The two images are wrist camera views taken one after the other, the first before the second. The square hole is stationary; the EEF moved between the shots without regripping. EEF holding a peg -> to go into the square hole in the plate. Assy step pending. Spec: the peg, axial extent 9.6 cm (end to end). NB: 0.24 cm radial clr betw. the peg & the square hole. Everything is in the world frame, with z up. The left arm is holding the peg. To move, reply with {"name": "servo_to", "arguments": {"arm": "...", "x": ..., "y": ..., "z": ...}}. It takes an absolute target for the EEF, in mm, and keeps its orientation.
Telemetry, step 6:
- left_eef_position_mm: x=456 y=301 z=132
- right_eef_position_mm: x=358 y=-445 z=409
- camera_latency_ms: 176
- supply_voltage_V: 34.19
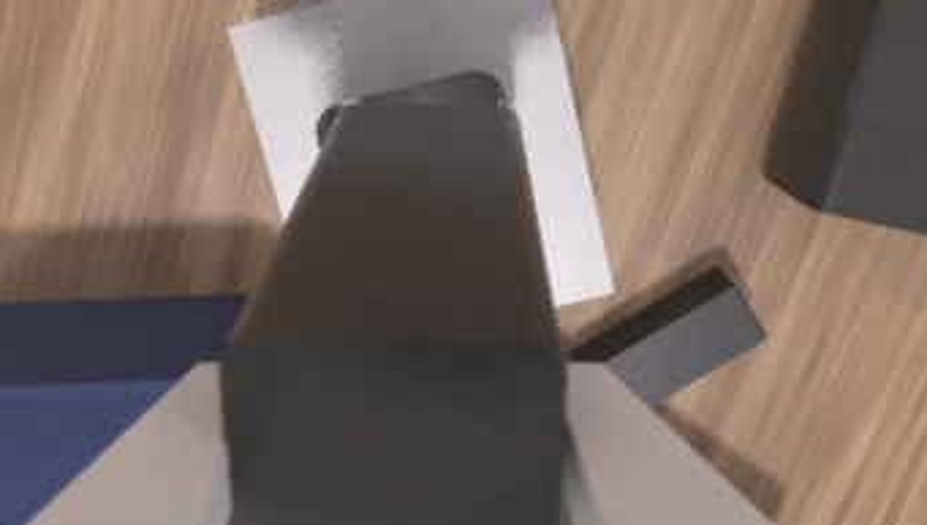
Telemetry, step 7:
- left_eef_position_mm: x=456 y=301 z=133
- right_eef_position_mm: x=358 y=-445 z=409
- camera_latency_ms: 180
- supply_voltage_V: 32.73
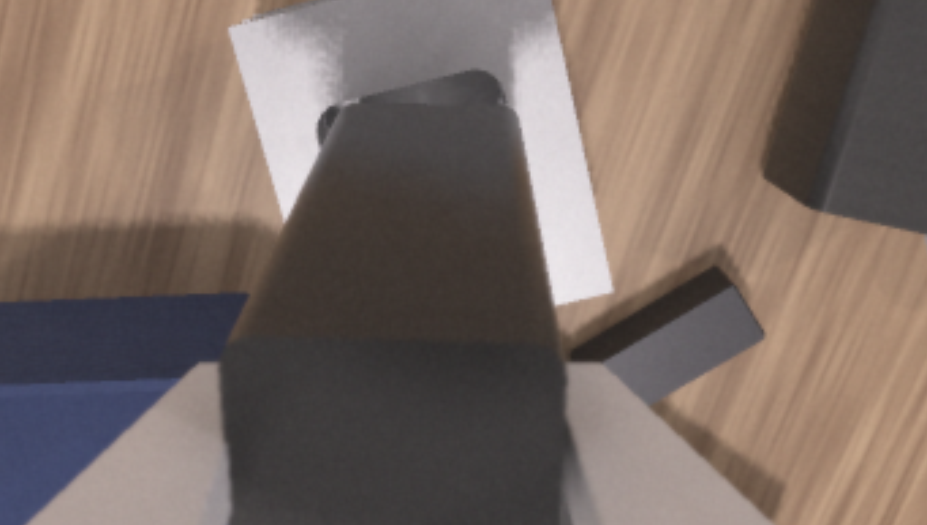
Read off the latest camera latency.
180 ms

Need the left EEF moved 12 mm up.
{"name": "servo_to", "arguments": {"arm": "left", "x": 456, "y": 301, "z": 145}}
